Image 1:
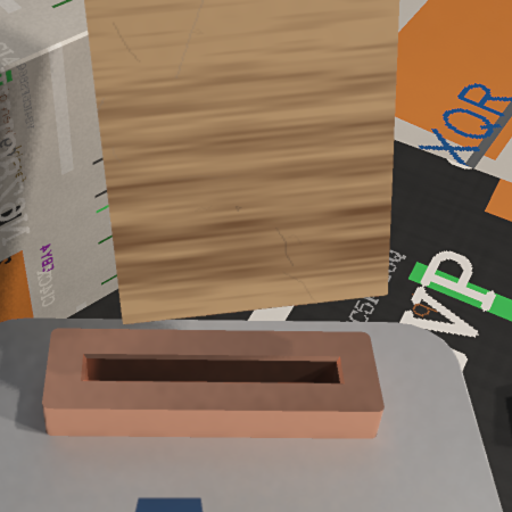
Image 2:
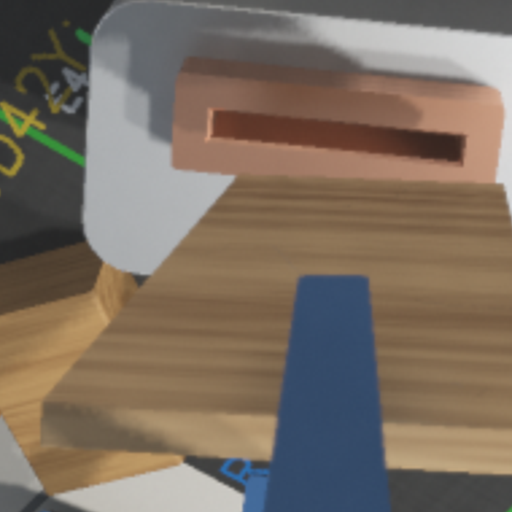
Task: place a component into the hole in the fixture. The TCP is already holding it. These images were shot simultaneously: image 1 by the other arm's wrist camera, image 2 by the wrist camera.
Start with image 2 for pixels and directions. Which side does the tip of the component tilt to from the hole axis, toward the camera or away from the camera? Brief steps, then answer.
Tip at (369,190)
30 mm back along its center line: (356,236)
If it were straight, that would be at (369,291)
The difference has a component of 49.2 px toward the camera
At about 5.98 px/mm, that's 49.2 / 5.98 = 8.2 mm
Its tail end leans asin(8.2 / 30) = 16° that way, so its tip points away from the camera
Final answer: Away

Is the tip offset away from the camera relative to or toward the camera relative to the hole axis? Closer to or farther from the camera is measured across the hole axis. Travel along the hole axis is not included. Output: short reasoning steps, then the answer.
Image 2: tip at (369,190), hole at (336,137)
Image 1: tip at (254,304), hole at (212,368)
Let g be the gap along the axis, d the offset away from image 2's camera, and s the offset to the right in image 2
s ≈ 6.5 mm
In image 2 it looks 8.6 mm out along the axis: 0.45 g + 0.89 d - 0.03 s = 8.6
In image 1 it looks 11.8 mm out along the axis: 0.66 g - 0.74 d + 0.11 s = 11.8
Solving: g = 17.8 mm, d = 0.9 mm
Final answer: Away

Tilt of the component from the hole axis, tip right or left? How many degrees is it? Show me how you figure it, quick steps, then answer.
Tip at (369,190)
30 mm back along its center line: (356,236)
If it were straight, that would be at (369,291)
The difference has a component of 15.2 px left
At about 6.68 px/mm, that's 15.2 / 6.68 = 2.3 mm
Its tail end leans asin(2.3 / 30) = 4° that way, so its tip points right
Final answer: Right, 4 degrees

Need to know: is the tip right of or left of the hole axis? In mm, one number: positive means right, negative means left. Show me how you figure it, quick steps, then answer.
Tip at (369,190), hole at (336,137)
Gap along the axis ≈ 17.8 mm
Pushed straight in, it lands at (370,143)
Its miss has a component of 33.9 px right
Scale that way ≈ 5.2 px/mm
Offset = 33.9 / 5.2 = 6.5 mm
Final answer: 6.5

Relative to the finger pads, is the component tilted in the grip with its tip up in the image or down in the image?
Down
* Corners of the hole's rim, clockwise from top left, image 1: (86,356), (337,359), (340,381), (84,378)
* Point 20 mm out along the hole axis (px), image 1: (217,293)
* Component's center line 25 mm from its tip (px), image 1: (249,172)
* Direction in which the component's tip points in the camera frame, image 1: [0.07, 0.87, 0.49]
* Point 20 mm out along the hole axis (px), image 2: (332,190)
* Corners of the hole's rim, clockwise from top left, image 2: (212,111), (463,137), (459,163), (210,138)
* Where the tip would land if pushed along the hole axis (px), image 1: (247,370)
